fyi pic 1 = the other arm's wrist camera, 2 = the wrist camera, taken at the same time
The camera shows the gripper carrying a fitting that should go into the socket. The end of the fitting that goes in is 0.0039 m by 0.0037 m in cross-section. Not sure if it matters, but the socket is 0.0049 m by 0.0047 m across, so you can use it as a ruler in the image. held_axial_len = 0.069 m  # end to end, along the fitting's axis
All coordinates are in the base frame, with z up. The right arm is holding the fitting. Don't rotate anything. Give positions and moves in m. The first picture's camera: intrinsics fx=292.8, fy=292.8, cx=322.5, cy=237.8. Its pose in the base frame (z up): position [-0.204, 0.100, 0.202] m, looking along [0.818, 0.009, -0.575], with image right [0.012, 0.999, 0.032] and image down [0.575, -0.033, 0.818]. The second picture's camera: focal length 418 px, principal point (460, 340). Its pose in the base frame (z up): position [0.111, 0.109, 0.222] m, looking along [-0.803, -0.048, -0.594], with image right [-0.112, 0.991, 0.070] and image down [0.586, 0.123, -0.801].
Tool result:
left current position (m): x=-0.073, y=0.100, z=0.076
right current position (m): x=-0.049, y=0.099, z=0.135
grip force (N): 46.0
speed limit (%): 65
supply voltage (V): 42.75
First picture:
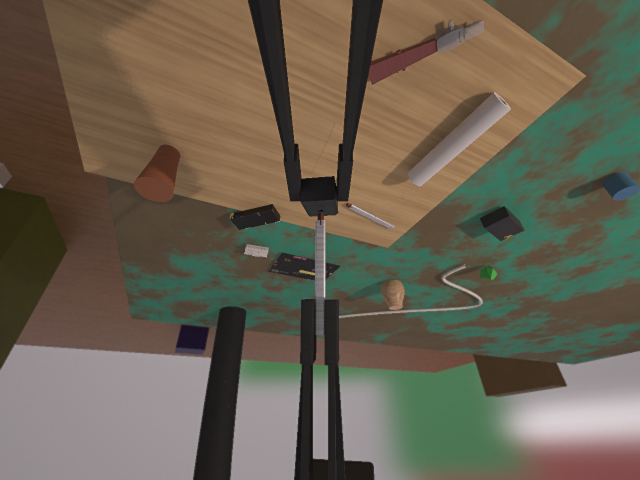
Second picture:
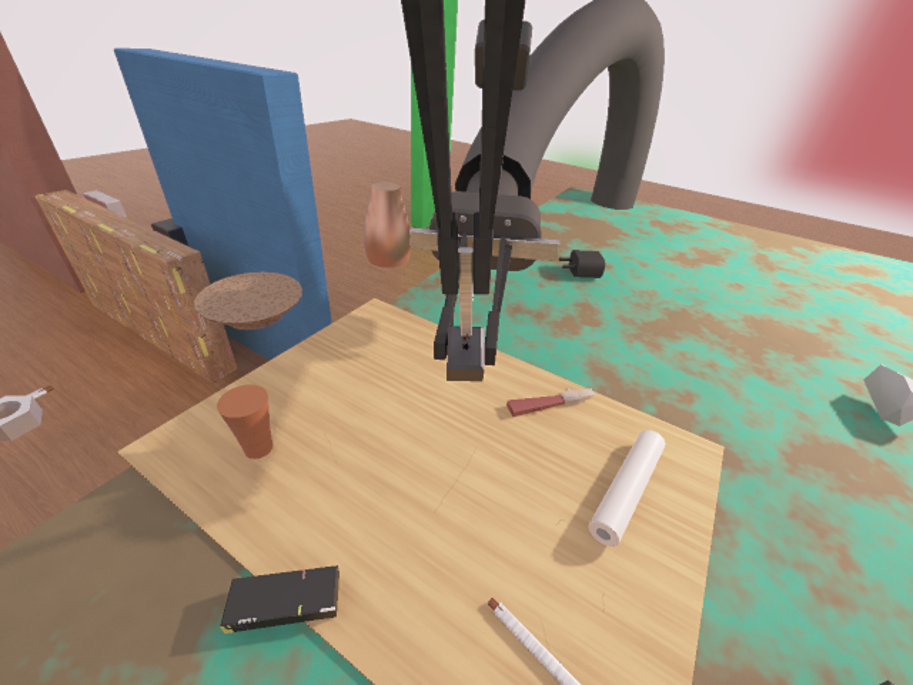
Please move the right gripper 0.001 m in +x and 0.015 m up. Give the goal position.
x=-0.048, y=0.099, z=0.150
